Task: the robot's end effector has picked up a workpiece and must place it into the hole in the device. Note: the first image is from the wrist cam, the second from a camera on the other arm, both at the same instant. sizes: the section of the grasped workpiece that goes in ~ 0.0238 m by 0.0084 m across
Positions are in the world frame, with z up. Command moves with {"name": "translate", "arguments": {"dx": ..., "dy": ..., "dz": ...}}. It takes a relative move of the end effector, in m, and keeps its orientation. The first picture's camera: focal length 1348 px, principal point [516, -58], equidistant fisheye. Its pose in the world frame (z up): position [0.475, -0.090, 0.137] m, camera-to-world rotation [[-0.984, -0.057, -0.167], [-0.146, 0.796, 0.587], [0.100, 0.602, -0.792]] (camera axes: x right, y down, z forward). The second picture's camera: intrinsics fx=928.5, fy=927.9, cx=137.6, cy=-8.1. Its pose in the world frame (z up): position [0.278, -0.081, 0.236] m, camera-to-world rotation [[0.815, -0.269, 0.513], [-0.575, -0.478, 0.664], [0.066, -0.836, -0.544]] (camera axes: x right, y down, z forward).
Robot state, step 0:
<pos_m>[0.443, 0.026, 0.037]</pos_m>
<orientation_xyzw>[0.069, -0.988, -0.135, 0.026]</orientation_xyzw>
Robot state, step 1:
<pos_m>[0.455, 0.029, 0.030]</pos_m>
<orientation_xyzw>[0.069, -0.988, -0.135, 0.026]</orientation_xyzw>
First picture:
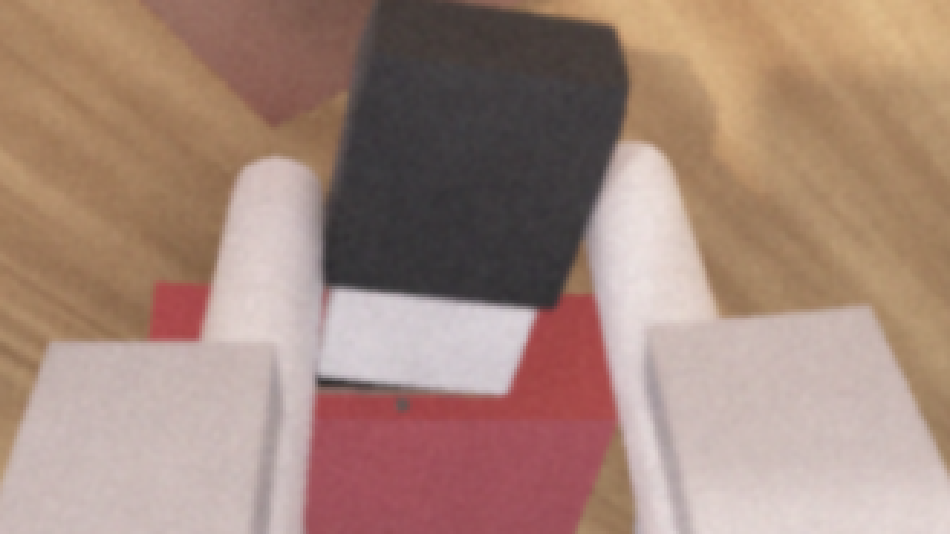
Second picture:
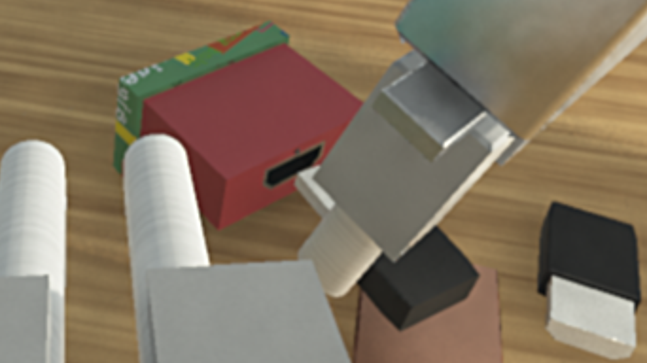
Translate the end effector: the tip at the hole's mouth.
{"name": "translate", "arguments": {"dx": 0.000, "dy": 0.012, "dz": -0.008}}
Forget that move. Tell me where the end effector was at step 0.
[0.443, 0.026, 0.037]
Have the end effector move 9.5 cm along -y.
{"name": "translate", "arguments": {"dx": 0.000, "dy": -0.095, "dz": 0.000}}
